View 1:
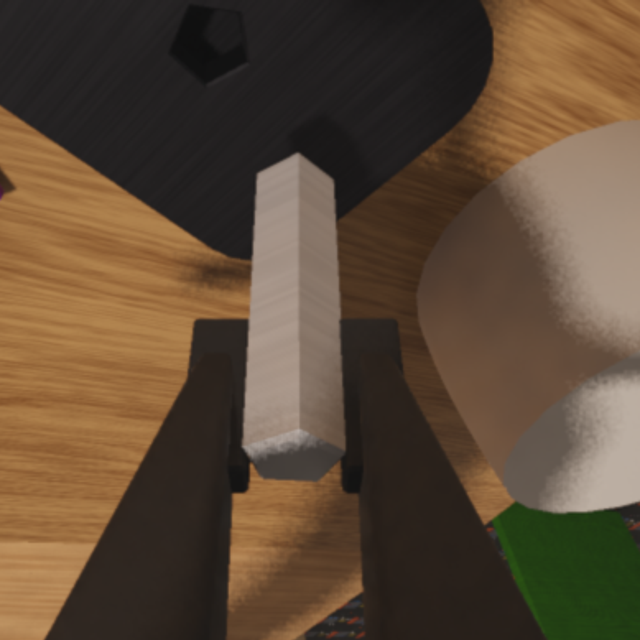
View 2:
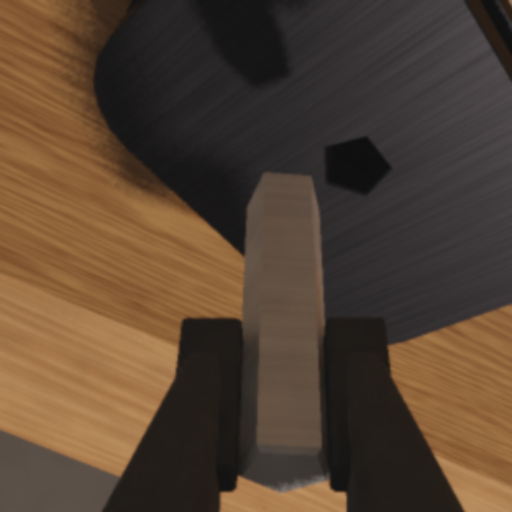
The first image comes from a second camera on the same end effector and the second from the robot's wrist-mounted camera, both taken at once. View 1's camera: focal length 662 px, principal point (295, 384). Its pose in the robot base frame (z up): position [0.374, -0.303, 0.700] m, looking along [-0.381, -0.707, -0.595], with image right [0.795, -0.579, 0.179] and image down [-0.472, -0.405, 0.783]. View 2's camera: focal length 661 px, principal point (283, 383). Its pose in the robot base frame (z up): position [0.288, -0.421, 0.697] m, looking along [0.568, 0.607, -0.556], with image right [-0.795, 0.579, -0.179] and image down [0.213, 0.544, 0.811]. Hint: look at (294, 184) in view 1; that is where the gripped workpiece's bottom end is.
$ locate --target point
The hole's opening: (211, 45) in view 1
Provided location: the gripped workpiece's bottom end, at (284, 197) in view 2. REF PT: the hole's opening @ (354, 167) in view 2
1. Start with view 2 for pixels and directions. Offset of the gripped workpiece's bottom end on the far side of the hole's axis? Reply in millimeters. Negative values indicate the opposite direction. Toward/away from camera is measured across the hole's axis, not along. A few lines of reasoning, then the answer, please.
View 2: tip at (284, 197), hole at (354, 167)
View 1: tip at (294, 184), hole at (211, 45)
Let g be the gap along the axis, d the offset away from view 2's camera, and s the offset to the right in view 2
s ≈ -11.8 mm
In view 2 it looks 7.0 mm out along the axis: 0.61 g + 0.79 d + 0.05 s = 7.0
In view 1 it looks 23.2 mm out along the axis: 0.43 g - 0.87 d - 0.22 s = 23.2
Solving: g = 26.3 mm, d = -10.7 mm
Final answer: -10.7
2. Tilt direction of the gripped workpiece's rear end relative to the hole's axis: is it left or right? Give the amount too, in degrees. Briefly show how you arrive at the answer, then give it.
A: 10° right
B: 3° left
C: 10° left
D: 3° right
Tip at (284, 197)
50 mm back along its center line: (284, 443)
If it were straight, that would be at (217, 443)
The difference has a component of 66.0 px right
At about 7.57 px/mm, that's 66.0 / 7.57 = 8.7 mm
Its rear end leans asin(8.7 / 50) = 10° that way, so its tip points left
Final answer: A
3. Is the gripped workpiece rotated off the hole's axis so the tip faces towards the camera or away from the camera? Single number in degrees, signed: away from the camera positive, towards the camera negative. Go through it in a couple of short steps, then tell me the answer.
If it were straight, the gripped workpiece would be seen about 41° from end-on
It's seen about 38° from end-on
Its rear end leans 41 - 38 = 3° towards the camera, so its tip points away from the camera
Final answer: +3
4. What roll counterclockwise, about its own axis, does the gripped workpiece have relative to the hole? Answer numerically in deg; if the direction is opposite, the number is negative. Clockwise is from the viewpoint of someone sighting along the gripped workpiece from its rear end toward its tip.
-29
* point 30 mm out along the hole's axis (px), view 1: (231, 140)
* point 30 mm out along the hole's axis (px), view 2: (335, 268)
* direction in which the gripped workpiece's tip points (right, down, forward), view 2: [0.00, -0.81, 0.59]
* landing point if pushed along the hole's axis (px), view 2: (308, 110)
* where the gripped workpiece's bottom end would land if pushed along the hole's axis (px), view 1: (270, 103)
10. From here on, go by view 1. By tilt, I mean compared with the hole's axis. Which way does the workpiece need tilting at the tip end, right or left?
Left
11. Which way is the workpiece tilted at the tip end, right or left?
Right
